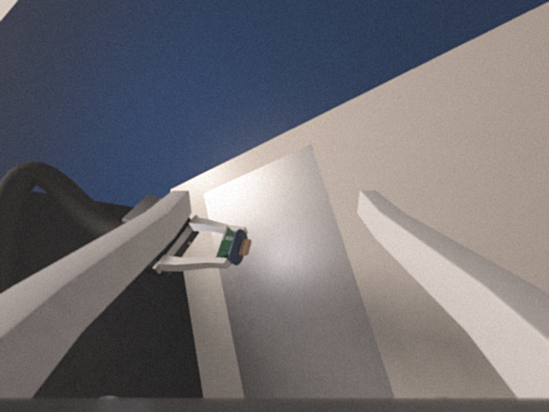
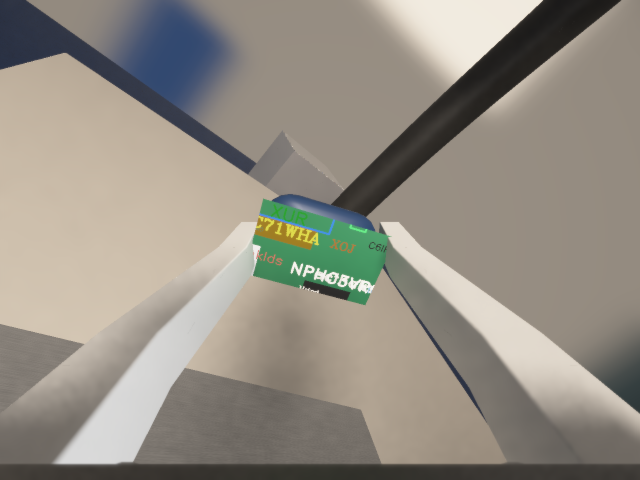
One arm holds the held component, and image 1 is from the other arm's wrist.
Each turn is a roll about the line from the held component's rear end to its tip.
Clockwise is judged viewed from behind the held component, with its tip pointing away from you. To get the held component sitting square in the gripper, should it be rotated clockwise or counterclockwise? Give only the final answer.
counterclockwise
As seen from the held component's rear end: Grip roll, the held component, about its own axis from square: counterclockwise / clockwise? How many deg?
18° clockwise
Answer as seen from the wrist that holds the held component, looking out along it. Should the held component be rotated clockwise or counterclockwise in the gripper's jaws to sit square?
counterclockwise
